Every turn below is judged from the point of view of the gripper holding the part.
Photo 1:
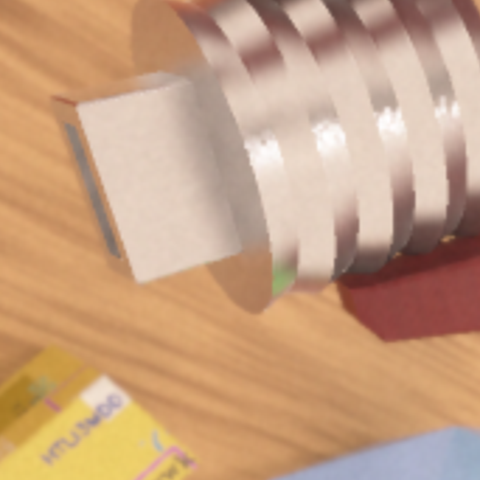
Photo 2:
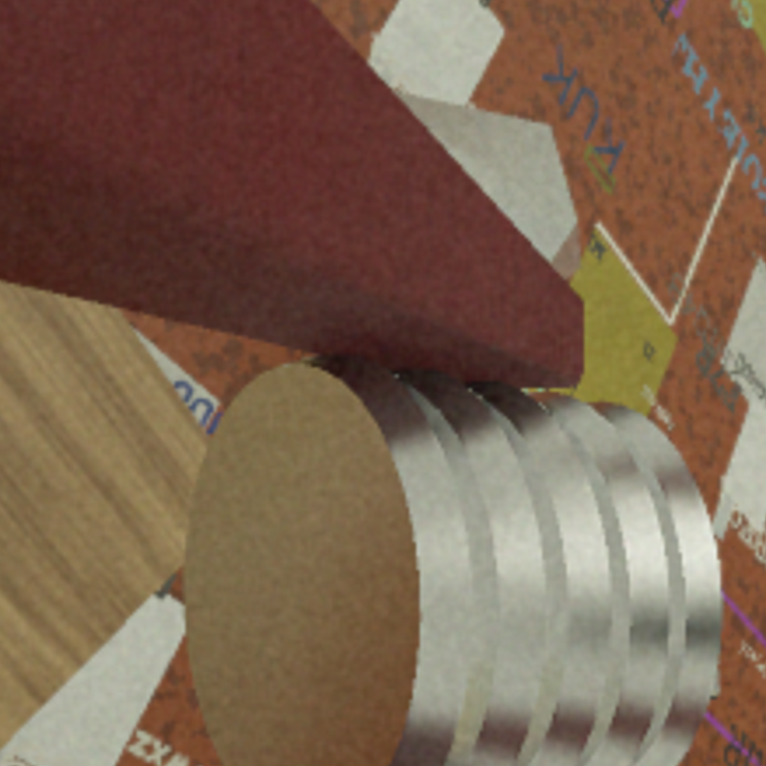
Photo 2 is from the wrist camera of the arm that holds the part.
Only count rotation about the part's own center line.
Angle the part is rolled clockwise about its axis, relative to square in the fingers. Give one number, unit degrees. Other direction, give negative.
-6.8
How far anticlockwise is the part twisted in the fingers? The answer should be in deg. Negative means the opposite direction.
6.8
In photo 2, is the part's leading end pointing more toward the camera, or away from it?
Away
